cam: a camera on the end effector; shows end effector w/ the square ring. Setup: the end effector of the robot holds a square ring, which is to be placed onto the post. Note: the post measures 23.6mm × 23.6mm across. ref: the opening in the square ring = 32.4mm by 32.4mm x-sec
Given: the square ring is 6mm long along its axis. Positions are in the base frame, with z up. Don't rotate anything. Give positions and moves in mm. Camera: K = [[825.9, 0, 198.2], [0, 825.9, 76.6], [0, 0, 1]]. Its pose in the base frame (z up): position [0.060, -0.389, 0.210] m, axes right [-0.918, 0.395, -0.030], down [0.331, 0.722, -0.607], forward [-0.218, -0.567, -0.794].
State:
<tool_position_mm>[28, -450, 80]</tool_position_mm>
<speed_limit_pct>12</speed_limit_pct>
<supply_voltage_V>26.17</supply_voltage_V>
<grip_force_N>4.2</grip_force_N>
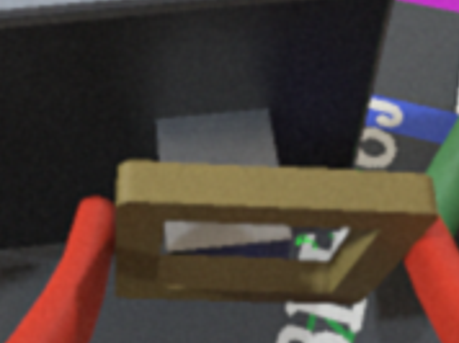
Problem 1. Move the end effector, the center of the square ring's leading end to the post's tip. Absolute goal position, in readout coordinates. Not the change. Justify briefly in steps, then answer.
Now at [28, -450, 80]
Move by [2, -6, -28]
x: 28 + 2 = 30
y: -450 - 6 = -456
z: 80 - 28 = 52
Answer: [30, -456, 52]
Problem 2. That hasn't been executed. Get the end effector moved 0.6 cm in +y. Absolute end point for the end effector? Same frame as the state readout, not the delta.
[28, -444, 80]
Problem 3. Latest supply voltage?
26.17 V
